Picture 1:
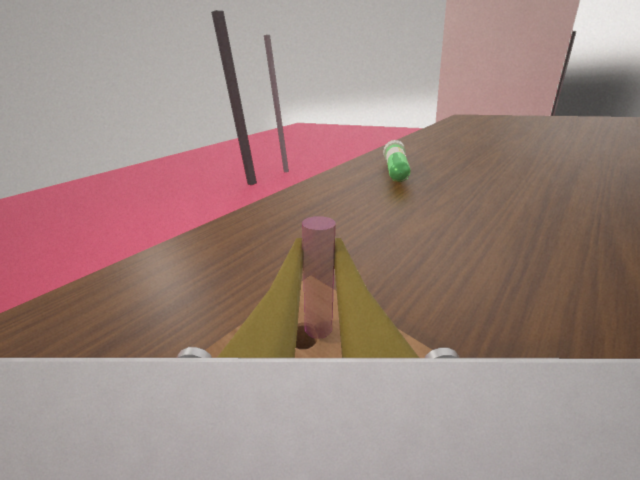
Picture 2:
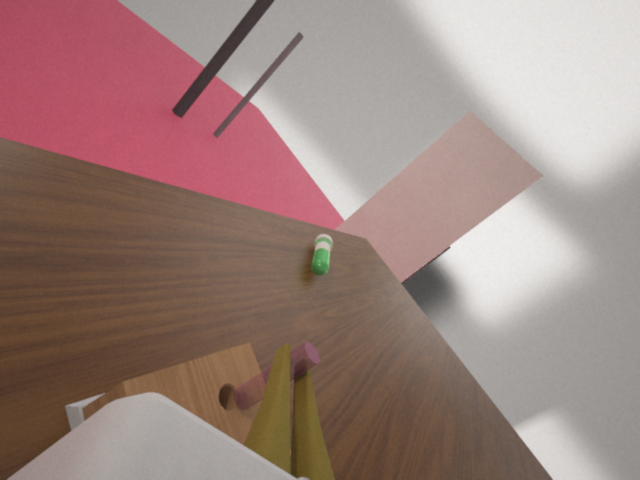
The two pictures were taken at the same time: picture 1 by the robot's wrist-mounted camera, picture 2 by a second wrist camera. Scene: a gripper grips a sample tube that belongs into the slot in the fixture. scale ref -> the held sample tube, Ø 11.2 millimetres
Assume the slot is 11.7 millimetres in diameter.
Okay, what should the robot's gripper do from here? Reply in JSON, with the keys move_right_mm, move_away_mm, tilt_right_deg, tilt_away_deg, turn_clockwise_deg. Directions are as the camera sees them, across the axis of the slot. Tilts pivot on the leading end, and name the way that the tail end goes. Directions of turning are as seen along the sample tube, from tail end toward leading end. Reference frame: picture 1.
{"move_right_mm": -6.1, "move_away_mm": -1.5, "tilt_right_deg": 0, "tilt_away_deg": -7, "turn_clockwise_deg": 0}
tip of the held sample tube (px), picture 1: [318, 329]
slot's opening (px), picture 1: [303, 335]
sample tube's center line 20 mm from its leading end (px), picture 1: [318, 288]
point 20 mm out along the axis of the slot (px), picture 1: [302, 300]
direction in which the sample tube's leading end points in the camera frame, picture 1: [0.00, 0.89, 0.46]
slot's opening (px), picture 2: [229, 397]
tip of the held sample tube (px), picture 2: [241, 399]
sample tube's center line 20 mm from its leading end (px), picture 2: [270, 380]
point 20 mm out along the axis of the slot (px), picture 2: [258, 382]
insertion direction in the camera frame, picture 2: [-0.78, 0.52, 0.33]
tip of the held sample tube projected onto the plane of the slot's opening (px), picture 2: [238, 400]
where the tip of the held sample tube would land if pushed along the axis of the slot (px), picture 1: [318, 332]
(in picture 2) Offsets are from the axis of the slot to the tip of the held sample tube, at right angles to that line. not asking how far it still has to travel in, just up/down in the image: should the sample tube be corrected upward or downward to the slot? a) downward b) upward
b
